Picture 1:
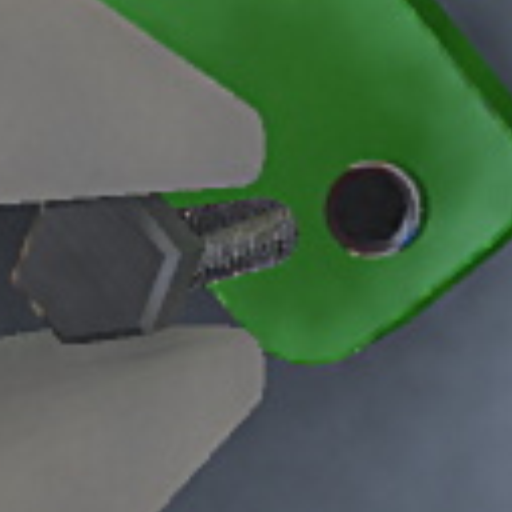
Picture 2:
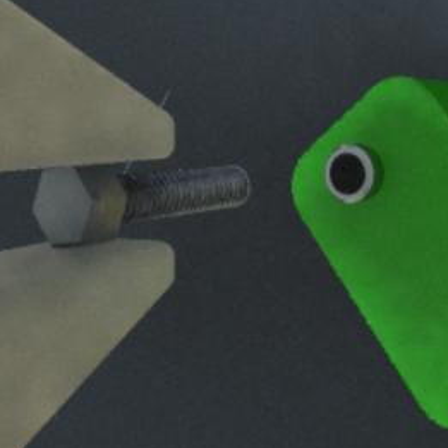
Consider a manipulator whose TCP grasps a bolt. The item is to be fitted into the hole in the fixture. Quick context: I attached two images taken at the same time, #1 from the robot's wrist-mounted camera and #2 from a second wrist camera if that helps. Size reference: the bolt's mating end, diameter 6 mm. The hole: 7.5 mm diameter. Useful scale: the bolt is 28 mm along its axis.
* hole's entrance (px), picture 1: [370, 209]
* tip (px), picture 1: [264, 232]
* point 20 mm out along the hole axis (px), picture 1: [302, 224]
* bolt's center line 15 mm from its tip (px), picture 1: [182, 248]
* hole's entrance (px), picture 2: [347, 173]
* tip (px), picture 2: [234, 186]
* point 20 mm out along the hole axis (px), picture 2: [274, 181]
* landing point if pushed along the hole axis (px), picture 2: [347, 173]
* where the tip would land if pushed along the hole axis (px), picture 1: [369, 209]
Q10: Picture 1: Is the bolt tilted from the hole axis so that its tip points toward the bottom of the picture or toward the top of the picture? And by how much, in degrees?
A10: 0°
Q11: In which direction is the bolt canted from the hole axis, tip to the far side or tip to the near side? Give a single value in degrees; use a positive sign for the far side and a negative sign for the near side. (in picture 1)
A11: 0
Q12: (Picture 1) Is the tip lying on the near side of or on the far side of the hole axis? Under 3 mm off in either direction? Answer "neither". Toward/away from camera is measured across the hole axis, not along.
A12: neither
